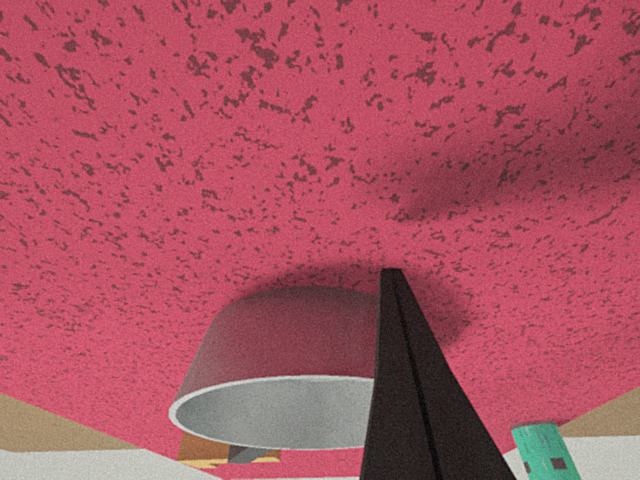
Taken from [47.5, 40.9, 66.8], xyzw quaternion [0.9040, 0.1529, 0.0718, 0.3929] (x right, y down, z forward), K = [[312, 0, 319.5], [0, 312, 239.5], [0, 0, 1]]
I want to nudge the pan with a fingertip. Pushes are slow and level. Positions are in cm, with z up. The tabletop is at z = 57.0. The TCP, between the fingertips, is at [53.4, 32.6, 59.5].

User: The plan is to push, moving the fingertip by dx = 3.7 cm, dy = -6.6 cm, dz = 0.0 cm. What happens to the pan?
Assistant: It slides, and turns clockwise by about 15° (seen from above).

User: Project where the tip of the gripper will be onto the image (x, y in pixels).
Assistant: [391, 352]

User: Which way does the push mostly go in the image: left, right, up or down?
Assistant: down

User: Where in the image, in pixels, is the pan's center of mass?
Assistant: [308, 371]

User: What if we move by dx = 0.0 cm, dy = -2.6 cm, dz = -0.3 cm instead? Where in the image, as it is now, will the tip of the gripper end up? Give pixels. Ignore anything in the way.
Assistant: [360, 300]

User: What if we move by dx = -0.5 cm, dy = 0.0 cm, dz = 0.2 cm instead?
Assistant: [378, 272]

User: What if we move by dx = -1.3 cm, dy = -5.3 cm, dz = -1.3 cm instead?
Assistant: [313, 304]

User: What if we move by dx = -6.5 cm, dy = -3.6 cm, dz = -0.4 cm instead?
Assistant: [210, 282]
